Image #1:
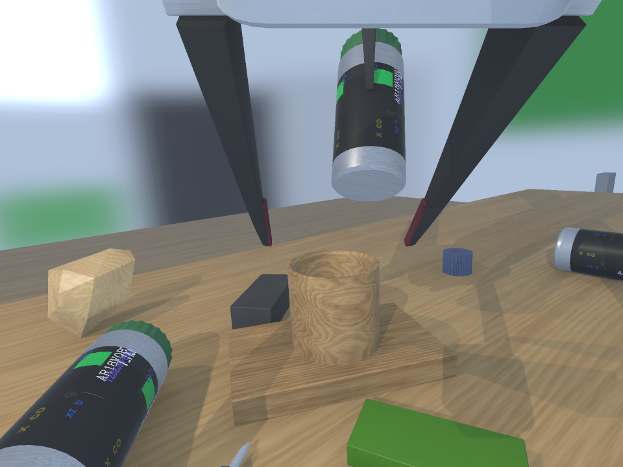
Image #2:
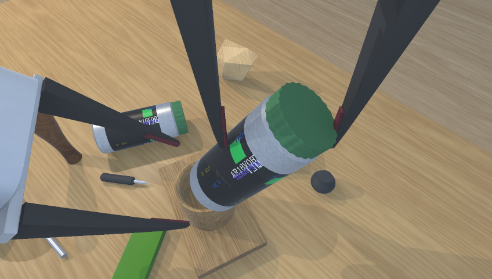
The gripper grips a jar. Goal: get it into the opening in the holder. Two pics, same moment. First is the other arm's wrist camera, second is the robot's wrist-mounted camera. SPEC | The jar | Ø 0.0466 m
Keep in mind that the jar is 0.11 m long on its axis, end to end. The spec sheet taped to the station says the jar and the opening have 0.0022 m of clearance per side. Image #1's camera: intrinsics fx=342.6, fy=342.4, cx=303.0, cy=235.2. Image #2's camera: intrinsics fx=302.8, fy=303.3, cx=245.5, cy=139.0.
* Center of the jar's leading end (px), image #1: (367, 187)
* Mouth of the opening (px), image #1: (332, 262)
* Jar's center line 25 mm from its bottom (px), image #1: (368, 153)
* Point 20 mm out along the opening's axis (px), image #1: (331, 231)
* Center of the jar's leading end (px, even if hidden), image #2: (214, 184)
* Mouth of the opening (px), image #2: (204, 183)
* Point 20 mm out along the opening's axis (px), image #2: (201, 174)
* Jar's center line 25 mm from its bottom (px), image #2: (230, 172)
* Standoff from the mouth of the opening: 45.5 mm
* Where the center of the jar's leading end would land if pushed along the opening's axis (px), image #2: (219, 205)
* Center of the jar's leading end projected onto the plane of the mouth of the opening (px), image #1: (368, 255)

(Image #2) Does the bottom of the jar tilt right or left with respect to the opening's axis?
Left

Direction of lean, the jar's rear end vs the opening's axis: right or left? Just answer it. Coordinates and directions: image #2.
Right

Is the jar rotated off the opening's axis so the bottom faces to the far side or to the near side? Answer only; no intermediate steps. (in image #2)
Far side

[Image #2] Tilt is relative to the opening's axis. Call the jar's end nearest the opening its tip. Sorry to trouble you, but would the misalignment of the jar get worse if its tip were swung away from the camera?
Yes

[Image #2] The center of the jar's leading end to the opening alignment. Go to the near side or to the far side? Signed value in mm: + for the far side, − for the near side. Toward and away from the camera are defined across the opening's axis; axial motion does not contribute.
25.5

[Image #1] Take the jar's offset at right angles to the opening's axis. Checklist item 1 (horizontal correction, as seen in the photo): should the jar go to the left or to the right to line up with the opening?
Left
